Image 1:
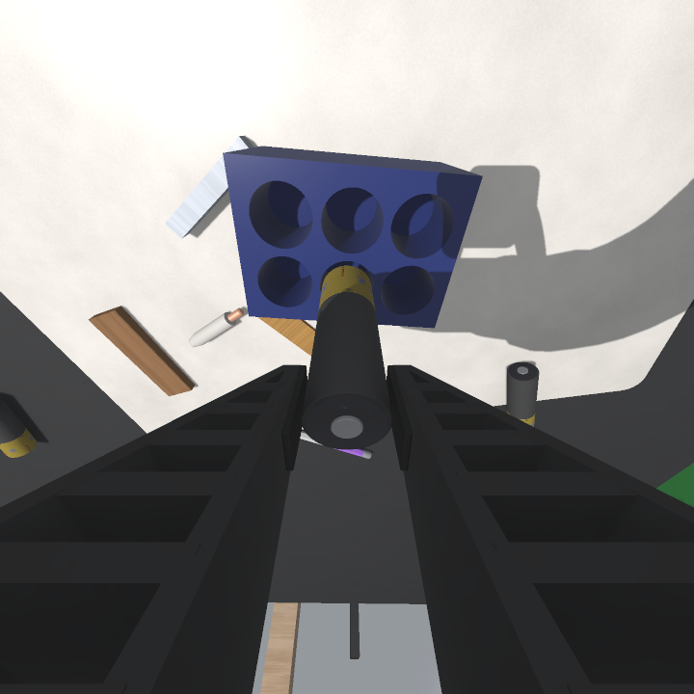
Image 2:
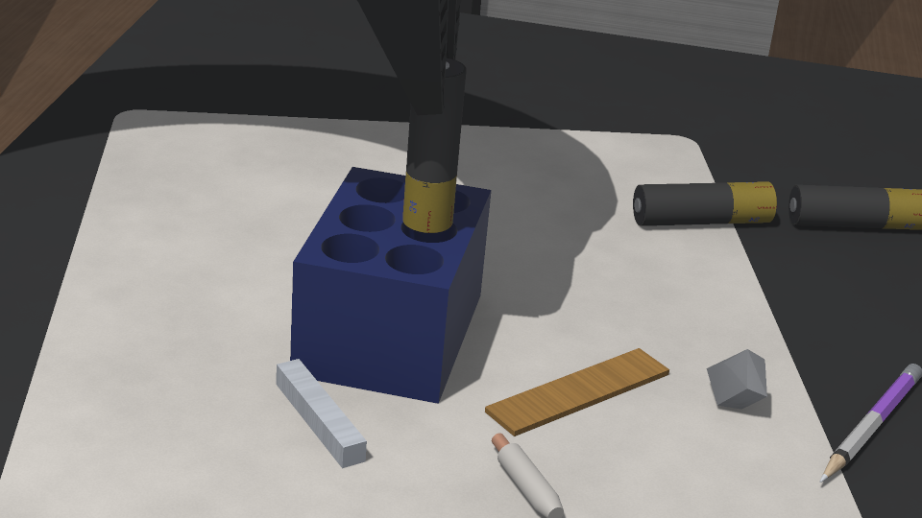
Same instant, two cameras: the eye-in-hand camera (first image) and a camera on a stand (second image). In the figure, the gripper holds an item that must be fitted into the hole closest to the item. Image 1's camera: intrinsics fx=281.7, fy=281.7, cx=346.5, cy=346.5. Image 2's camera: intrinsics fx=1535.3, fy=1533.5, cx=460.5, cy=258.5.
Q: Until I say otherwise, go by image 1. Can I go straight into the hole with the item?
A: Yes. It's lined up and straight, so slide it straight in.
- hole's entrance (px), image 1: (347, 287)
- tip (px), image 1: (347, 289)
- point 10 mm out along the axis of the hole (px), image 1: (347, 298)
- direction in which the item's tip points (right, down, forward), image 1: [0.00, -0.61, 0.79]
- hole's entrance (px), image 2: (429, 228)
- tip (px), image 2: (427, 221)
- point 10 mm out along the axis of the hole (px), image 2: (430, 207)
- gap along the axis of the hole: 3.4 mm
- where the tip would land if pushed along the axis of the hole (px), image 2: (427, 228)
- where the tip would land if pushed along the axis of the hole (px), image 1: (347, 285)

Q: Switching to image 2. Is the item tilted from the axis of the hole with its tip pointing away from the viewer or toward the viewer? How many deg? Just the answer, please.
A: 0 degrees
